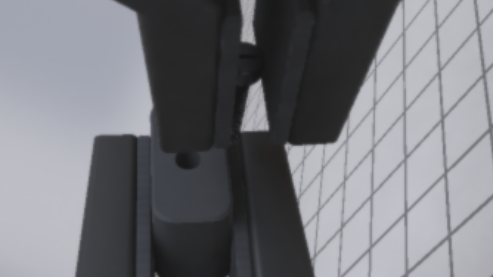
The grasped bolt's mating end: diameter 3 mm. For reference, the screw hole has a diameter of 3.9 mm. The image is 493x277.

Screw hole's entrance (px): (187, 159)
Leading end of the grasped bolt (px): (229, 136)
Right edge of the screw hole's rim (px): (200, 159)
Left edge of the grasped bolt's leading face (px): (219, 135)
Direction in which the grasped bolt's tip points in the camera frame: [-0.04, 0.67, 0.75]
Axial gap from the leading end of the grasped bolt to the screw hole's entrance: 2 mm
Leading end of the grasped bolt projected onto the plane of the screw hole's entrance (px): (228, 146)
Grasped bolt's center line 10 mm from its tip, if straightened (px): (230, 88)

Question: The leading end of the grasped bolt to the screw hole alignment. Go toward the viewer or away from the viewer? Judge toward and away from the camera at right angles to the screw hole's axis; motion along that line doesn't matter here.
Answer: Toward

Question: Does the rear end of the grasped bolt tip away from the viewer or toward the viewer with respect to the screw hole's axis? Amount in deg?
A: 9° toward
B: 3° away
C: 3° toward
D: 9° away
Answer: A

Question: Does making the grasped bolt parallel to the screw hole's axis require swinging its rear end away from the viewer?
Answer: Yes

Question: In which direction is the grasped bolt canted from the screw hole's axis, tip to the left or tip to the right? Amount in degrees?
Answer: 4° left

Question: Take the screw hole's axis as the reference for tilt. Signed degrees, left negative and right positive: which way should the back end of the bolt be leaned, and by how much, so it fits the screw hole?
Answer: -4°
